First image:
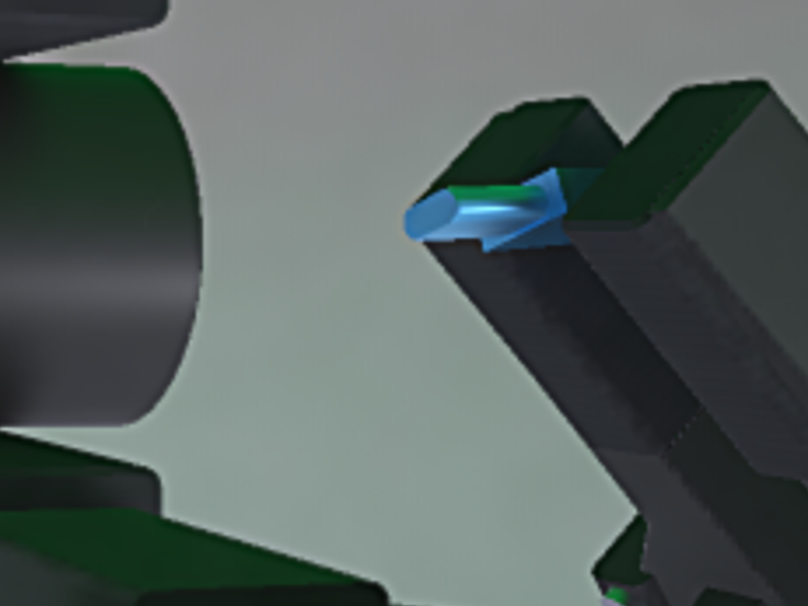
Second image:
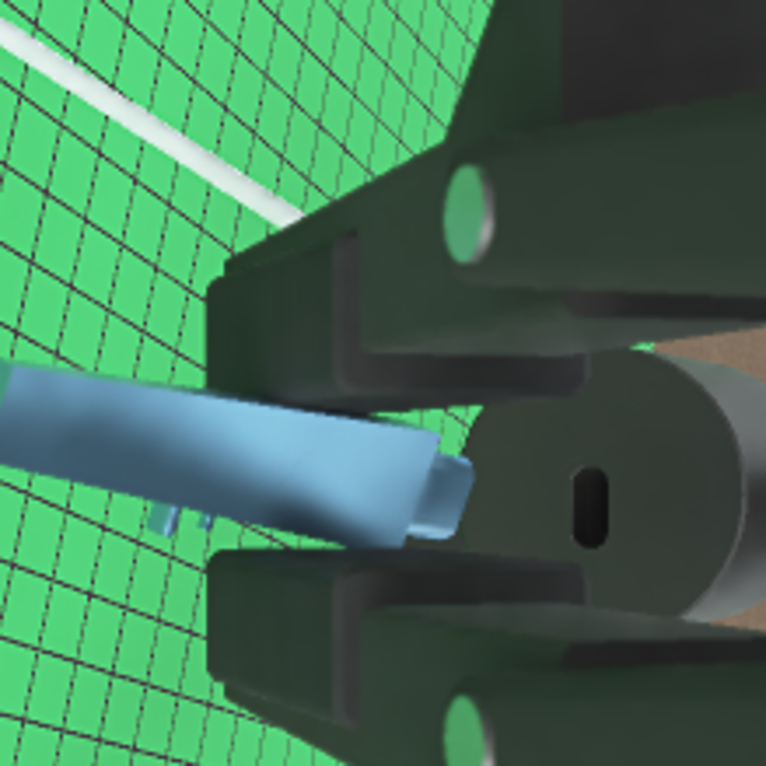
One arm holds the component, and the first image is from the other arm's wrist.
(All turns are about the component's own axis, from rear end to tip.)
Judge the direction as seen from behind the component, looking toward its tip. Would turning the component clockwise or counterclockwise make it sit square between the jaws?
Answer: Counterclockwise
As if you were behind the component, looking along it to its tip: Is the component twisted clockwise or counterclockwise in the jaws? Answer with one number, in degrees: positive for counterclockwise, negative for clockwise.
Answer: -19
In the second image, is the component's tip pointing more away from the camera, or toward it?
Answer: Away
